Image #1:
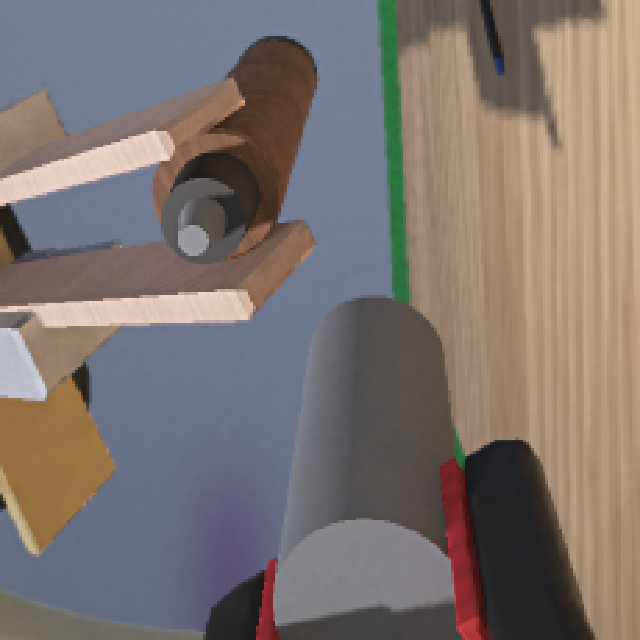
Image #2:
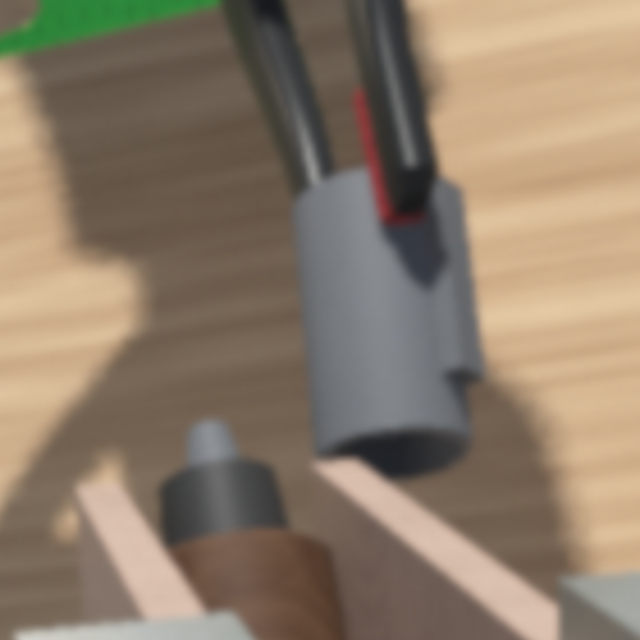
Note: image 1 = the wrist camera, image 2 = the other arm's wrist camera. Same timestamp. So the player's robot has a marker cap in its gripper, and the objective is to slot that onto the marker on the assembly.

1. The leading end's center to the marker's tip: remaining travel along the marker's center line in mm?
1 mm
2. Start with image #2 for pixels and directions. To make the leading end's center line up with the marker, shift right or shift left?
left
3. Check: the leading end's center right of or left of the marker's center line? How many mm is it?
19 mm right
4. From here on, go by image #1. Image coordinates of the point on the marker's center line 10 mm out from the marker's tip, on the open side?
(173, 278)
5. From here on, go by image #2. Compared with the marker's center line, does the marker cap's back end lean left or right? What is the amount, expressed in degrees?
5 degrees right
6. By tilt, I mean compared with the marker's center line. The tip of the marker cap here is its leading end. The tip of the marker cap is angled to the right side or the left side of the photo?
It is angled to the left side.
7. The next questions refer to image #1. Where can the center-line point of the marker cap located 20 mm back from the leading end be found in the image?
(374, 494)
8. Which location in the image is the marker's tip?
(193, 240)
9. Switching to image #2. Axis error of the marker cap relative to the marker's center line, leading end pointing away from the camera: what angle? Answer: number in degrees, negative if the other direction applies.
2
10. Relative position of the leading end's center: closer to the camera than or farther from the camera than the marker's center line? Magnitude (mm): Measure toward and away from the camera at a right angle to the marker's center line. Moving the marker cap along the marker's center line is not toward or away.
21 mm farther
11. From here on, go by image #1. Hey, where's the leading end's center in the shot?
(376, 359)
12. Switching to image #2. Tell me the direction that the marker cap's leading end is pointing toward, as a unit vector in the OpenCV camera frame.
[0.03, 0.95, -0.30]
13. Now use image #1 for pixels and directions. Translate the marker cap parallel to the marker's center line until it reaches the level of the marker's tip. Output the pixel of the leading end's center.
(376, 353)
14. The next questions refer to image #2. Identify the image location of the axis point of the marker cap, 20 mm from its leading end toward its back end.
(377, 296)
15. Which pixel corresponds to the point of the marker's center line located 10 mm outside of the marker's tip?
(193, 344)
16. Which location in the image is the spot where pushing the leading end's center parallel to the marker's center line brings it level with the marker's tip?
(396, 468)
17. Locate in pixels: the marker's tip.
(207, 429)
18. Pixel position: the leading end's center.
(394, 457)
